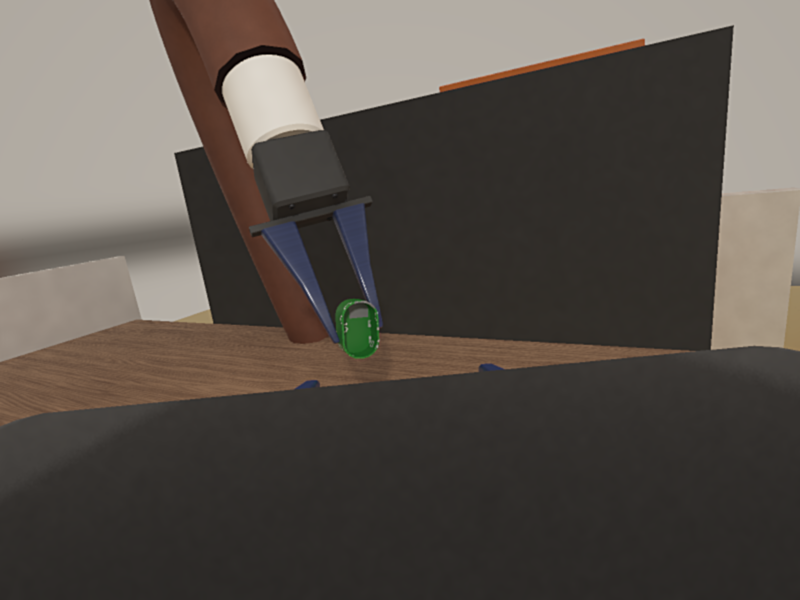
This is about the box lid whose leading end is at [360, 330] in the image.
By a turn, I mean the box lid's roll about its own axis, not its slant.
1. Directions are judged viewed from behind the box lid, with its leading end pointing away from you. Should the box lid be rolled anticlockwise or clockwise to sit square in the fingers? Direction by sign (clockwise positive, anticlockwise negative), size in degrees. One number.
14
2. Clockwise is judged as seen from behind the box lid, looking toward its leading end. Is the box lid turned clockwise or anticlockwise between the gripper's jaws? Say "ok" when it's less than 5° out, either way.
anticlockwise
